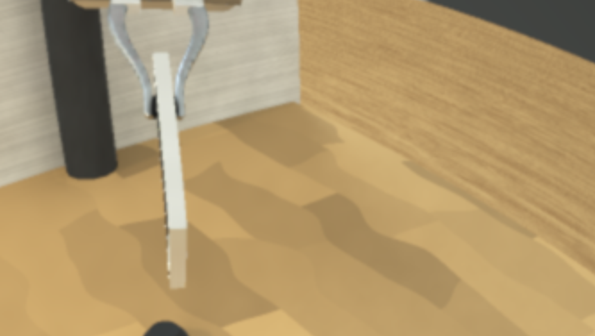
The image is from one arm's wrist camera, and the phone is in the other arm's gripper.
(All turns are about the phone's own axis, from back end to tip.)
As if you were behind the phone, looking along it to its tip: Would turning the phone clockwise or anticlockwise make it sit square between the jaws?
anticlockwise

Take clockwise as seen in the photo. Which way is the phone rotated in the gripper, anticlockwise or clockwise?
anticlockwise

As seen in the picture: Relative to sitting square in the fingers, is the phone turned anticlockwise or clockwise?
anticlockwise
